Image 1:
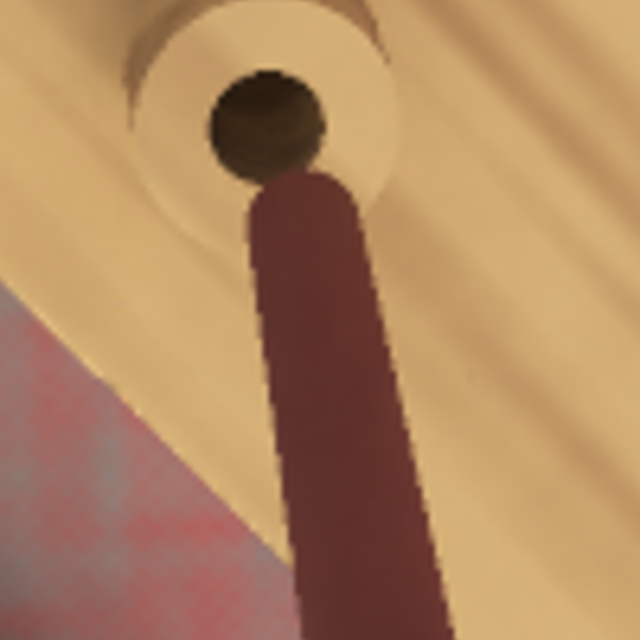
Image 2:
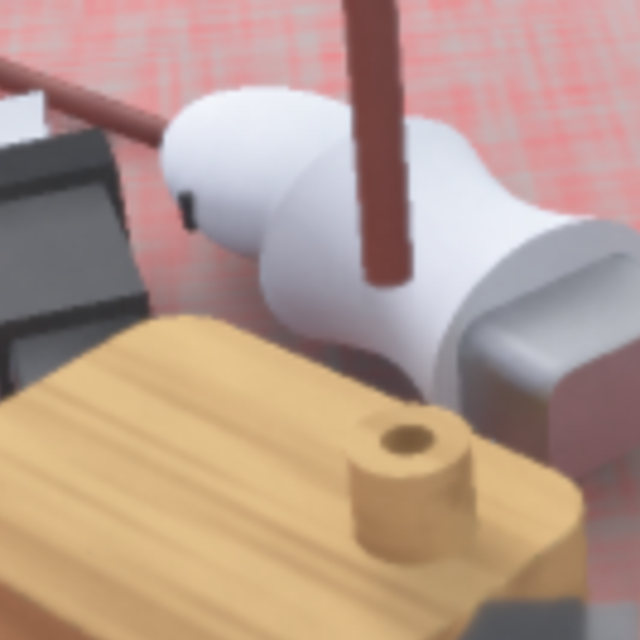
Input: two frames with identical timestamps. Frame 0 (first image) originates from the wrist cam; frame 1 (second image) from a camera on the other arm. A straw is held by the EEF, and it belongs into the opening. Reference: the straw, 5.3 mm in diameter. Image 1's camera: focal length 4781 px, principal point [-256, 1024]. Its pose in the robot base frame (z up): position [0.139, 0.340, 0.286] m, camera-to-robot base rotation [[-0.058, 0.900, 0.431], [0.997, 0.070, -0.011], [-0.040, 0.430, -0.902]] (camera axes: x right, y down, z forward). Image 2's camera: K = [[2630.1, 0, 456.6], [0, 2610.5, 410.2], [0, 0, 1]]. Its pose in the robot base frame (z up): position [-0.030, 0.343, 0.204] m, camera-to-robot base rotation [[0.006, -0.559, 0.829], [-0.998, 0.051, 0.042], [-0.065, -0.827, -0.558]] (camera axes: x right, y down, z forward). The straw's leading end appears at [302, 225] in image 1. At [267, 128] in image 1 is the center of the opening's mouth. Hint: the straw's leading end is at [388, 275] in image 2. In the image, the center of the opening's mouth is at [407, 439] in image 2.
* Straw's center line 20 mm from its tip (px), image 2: [377, 104]
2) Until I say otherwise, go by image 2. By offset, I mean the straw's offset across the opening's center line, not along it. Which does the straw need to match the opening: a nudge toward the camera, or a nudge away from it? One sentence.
It needs a nudge away from the camera.
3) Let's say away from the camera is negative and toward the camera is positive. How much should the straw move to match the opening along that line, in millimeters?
-1.1 mm
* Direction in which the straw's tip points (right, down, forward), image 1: [0.06, -0.40, 0.91]
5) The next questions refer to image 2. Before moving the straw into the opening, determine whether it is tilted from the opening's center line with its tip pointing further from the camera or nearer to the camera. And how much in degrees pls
2° further
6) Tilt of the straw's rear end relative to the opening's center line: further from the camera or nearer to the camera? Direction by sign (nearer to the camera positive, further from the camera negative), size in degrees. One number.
2
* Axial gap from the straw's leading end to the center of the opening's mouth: 2.14 cm
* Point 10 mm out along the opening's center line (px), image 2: [400, 362]
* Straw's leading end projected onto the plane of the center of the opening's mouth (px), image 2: [404, 445]
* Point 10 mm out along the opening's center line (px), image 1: [278, 181]
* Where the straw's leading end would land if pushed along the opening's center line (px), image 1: [275, 107]
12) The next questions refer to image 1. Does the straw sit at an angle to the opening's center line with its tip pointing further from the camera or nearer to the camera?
Further
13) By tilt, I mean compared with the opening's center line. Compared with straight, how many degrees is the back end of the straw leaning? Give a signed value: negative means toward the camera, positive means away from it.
-2°
